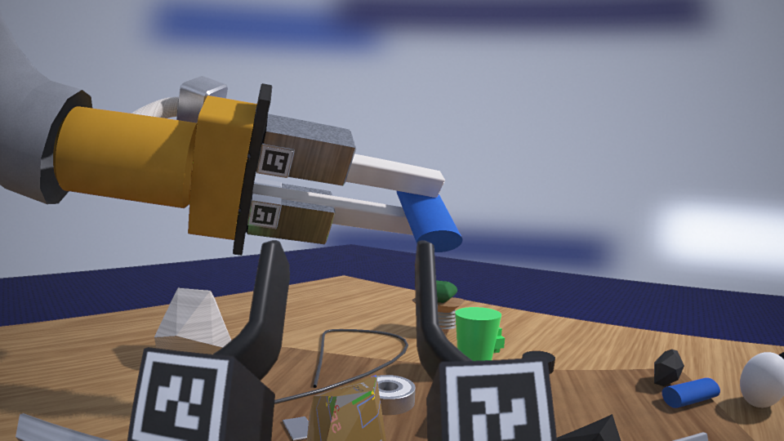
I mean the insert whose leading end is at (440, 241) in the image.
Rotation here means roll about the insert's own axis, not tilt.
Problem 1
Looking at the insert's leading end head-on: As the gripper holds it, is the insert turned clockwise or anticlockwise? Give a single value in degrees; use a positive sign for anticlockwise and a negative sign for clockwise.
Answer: 7
